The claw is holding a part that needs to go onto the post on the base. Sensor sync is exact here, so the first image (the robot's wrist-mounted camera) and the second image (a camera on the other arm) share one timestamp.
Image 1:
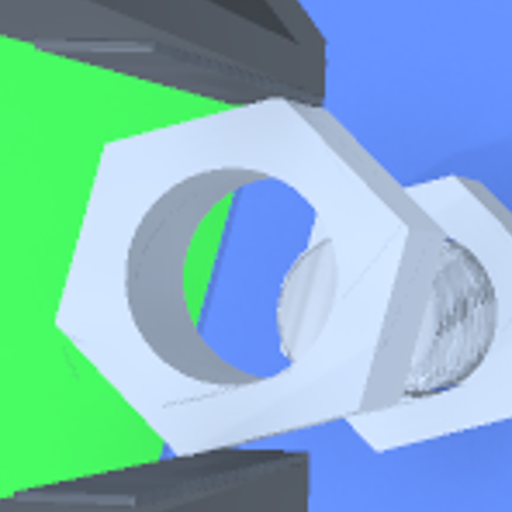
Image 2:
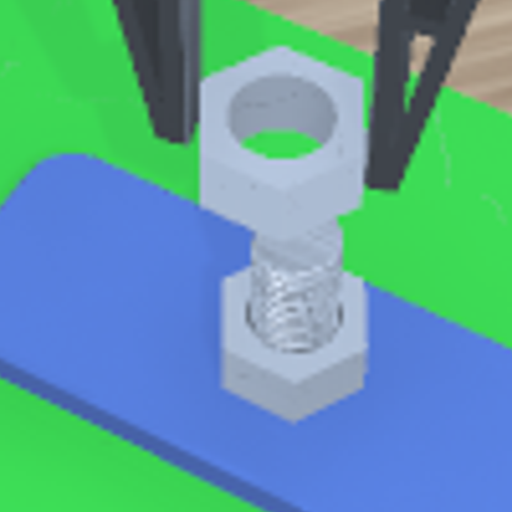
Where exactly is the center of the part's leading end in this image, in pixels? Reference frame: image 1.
(281, 278)

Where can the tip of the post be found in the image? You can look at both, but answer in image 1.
(356, 315)

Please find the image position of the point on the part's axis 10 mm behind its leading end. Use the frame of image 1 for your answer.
(231, 276)

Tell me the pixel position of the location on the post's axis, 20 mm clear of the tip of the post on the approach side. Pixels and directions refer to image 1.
(269, 317)

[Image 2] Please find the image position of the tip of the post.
(298, 236)

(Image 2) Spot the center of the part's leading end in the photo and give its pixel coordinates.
(279, 170)

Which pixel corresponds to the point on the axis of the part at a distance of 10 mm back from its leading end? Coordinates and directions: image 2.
(281, 117)

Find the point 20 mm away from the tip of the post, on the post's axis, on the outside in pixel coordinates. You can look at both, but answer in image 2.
(303, 136)

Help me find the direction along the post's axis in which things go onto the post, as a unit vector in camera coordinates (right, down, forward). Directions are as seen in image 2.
[0.01, 0.55, 0.84]

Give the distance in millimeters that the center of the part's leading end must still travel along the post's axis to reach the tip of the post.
14 mm

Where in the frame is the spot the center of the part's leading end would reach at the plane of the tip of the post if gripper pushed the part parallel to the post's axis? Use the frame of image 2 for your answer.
(277, 239)

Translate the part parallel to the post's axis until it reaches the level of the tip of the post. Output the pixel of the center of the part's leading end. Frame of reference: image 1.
(341, 280)

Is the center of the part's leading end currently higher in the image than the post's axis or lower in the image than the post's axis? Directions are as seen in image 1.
Higher

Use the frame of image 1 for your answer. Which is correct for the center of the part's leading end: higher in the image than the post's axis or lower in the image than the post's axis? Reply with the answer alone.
Higher

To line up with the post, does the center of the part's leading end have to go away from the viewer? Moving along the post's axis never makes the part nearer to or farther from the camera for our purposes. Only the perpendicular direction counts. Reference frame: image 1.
No

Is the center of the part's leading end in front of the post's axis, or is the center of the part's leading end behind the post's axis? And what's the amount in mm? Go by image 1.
1 mm behind
